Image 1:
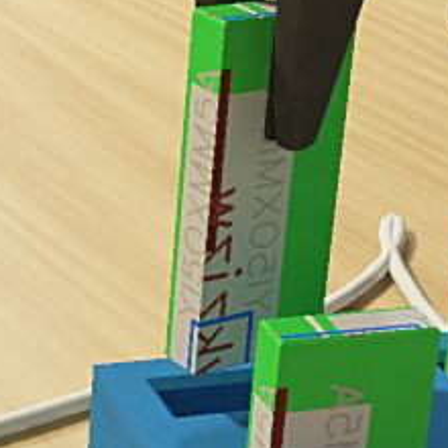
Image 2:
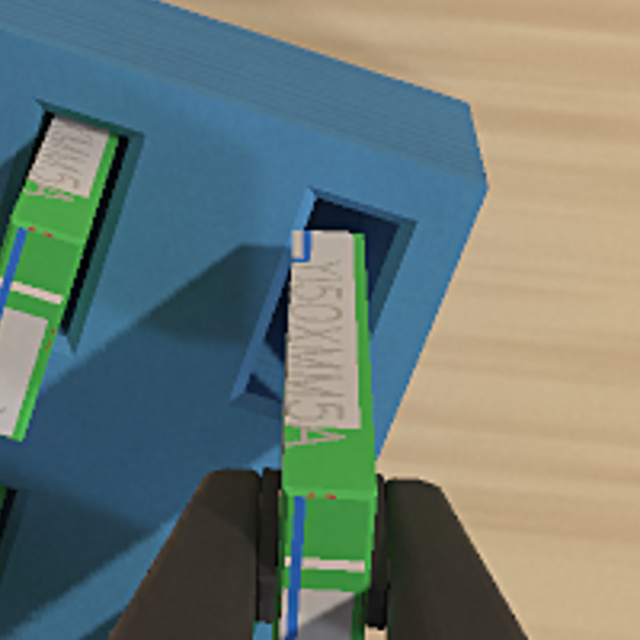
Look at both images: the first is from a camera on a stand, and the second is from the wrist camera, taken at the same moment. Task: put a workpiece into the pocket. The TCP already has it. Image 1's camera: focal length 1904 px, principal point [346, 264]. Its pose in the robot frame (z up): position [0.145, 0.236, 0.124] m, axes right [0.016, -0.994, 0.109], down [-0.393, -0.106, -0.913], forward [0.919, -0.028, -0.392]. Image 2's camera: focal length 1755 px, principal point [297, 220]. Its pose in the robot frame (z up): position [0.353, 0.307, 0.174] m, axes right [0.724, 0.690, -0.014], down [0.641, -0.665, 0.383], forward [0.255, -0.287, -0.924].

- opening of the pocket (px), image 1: [248, 388]
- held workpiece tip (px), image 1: [243, 351]
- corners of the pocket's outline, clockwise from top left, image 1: [157, 382], [313, 366], [339, 395], [179, 412]
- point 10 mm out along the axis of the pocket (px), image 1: [254, 332]
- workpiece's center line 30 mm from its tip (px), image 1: [260, 174]
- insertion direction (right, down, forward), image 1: [-0.11, 0.91, 0.39]
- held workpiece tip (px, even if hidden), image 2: [321, 327]
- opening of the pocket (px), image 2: [320, 315]
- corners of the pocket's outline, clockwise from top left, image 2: [316, 202], [400, 229], [324, 422], [243, 397]
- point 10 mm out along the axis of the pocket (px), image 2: [320, 353]
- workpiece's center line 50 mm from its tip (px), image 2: [320, 575]
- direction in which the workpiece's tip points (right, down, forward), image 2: [0.01, -0.38, 0.92]
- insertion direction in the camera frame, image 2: [0.01, -0.38, 0.92]
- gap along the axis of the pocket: 7.0 mm
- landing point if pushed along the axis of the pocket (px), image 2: [321, 302]
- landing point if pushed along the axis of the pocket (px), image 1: [239, 391]
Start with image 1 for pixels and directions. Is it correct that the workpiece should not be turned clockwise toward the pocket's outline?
No
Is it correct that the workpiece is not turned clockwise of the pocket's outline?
Yes
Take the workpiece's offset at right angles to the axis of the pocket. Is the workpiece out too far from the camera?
No
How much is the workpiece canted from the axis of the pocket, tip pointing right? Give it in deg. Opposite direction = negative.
0
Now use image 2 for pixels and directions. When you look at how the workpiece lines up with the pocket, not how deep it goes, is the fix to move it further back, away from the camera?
Yes
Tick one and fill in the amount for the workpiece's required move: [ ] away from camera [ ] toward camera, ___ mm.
Away from camera, 1.7 mm
